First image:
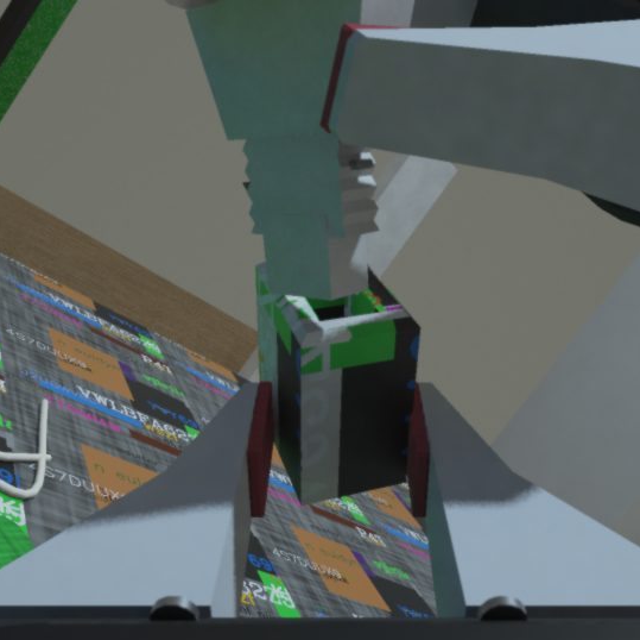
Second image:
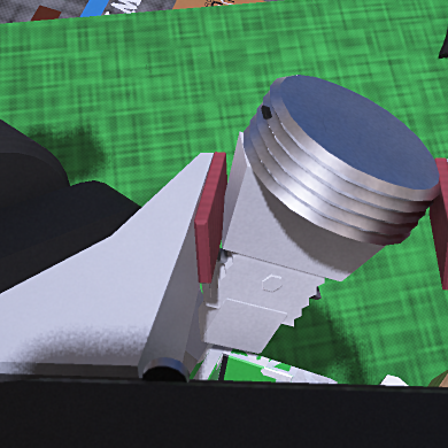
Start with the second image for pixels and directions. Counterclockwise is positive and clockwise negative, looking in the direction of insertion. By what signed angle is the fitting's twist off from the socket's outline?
+28.1°
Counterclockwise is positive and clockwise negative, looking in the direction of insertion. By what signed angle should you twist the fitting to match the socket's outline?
-28.1°
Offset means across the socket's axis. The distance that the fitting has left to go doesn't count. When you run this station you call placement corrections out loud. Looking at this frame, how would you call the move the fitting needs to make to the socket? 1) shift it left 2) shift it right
2
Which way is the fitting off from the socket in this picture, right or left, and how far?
Left, 6.3 mm
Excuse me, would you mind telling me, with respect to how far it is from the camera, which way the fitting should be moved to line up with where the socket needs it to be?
Nearer the camera
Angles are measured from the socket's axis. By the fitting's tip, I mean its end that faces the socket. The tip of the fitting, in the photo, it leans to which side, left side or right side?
left
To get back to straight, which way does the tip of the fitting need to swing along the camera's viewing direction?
Toward the camera
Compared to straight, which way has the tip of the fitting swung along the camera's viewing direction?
Away from the camera
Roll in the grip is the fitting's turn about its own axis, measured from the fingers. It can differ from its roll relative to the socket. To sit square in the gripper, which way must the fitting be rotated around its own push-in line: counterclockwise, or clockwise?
It must be rotated clockwise, by 15.4 degrees.
